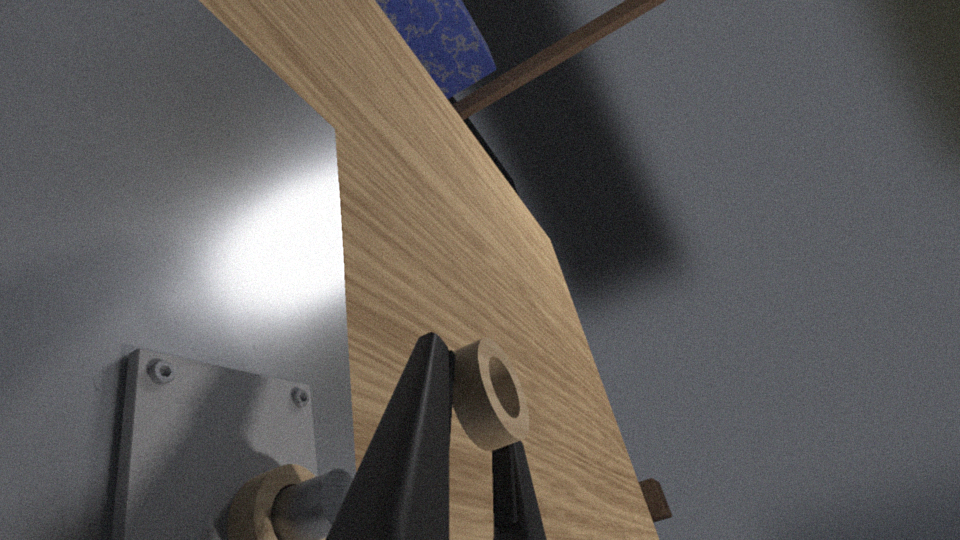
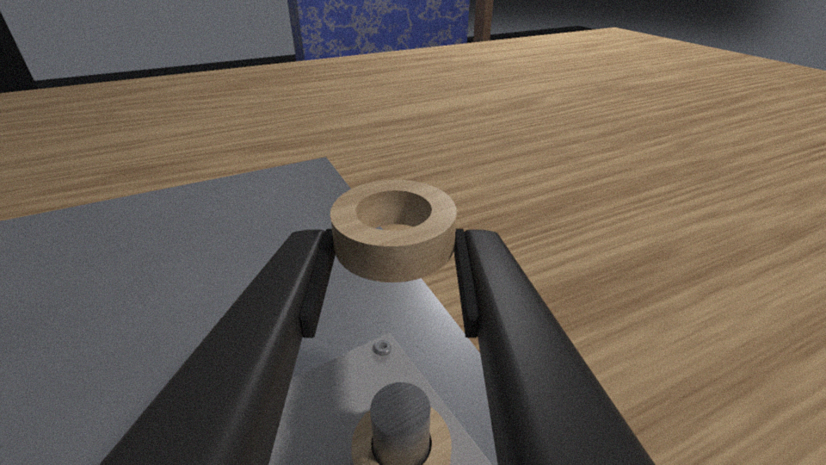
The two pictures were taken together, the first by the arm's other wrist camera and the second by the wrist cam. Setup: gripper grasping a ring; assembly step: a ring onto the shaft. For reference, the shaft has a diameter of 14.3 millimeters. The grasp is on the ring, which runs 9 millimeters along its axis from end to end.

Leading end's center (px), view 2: [394, 244]
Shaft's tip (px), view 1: [341, 498]

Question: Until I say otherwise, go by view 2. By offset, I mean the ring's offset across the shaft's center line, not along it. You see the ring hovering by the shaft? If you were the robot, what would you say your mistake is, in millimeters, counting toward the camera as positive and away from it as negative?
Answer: -14.6 mm
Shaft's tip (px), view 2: [400, 407]
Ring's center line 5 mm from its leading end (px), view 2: [394, 224]
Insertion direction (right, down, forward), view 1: [-0.86, 0.42, 0.28]
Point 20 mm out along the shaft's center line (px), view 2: [398, 351]

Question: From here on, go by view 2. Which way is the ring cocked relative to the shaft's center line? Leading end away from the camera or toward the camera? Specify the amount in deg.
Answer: 0 degrees
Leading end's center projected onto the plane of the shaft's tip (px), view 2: [398, 357]
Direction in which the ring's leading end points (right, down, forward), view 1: [-0.86, 0.42, 0.28]
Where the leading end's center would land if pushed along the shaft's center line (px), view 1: [353, 447]
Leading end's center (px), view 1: [473, 399]
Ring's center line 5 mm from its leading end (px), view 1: [490, 392]

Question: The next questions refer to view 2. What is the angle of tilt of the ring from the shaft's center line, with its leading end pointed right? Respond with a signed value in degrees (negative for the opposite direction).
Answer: 0
